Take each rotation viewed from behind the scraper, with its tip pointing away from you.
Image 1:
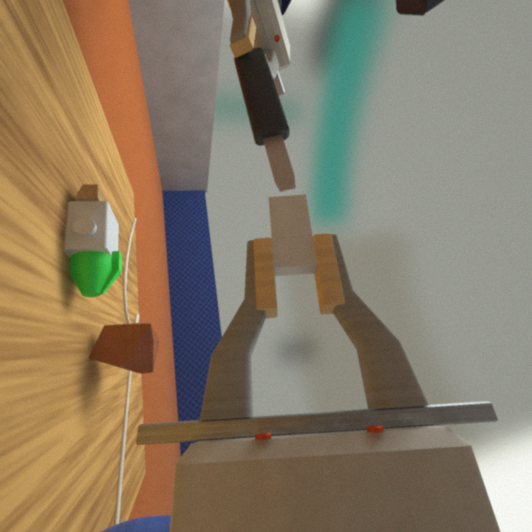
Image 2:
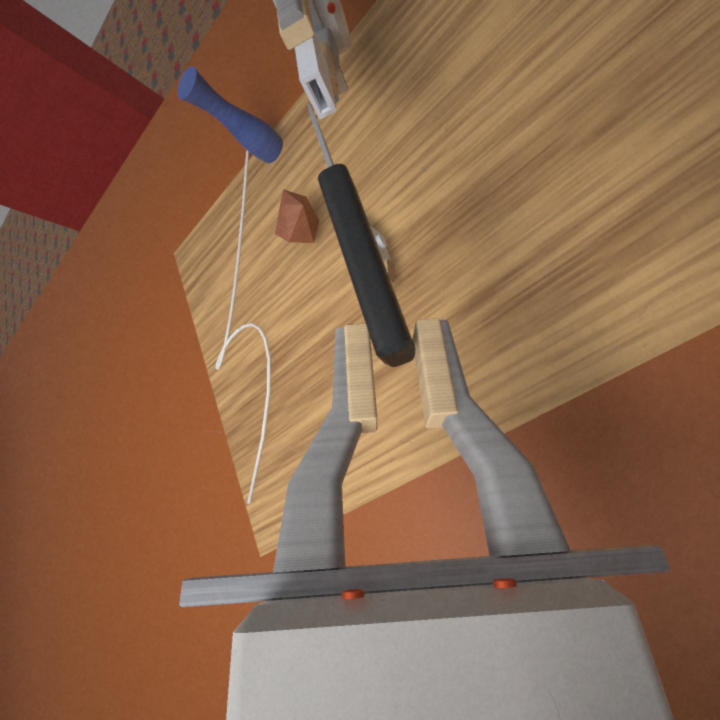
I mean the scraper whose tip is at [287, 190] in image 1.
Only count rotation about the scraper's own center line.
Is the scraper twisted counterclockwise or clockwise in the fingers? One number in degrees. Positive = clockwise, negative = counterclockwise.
-15

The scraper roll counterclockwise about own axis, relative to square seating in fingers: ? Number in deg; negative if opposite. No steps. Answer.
15

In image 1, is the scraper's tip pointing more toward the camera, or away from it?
toward
